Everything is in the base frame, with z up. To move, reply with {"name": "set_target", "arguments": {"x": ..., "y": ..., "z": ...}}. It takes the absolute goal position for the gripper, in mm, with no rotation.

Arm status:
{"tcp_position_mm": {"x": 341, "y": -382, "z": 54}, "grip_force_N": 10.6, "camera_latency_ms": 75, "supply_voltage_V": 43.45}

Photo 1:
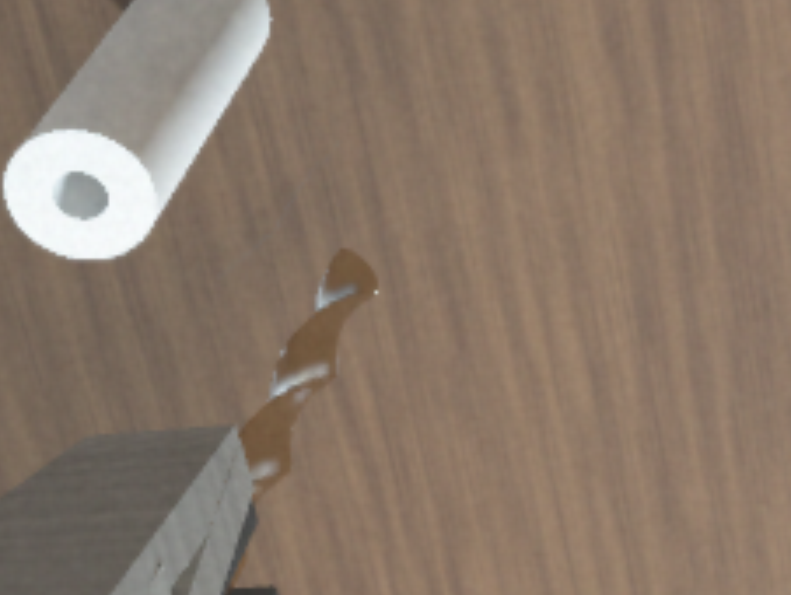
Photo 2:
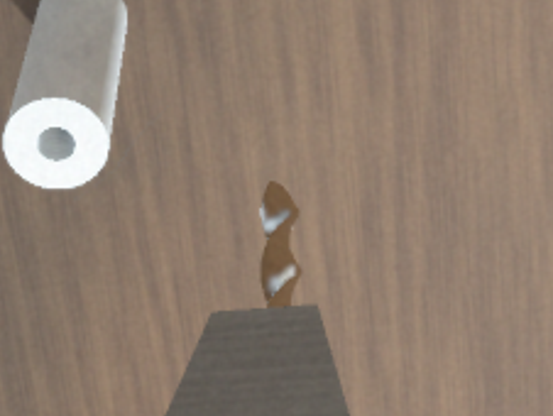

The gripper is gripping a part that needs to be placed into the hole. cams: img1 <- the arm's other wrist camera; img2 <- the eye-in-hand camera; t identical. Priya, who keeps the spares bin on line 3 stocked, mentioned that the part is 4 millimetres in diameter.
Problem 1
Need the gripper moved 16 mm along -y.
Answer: {"name": "set_target", "arguments": {"x": 341, "y": -398, "z": 54}}
